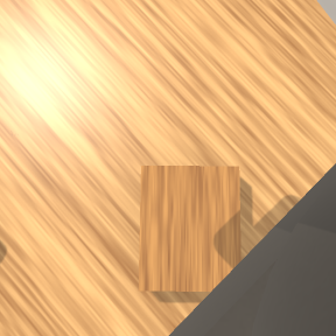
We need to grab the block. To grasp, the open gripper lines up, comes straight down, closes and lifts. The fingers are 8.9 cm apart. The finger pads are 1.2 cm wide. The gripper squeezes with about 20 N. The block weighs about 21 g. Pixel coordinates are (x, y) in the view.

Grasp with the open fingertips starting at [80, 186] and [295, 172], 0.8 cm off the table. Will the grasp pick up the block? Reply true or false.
true
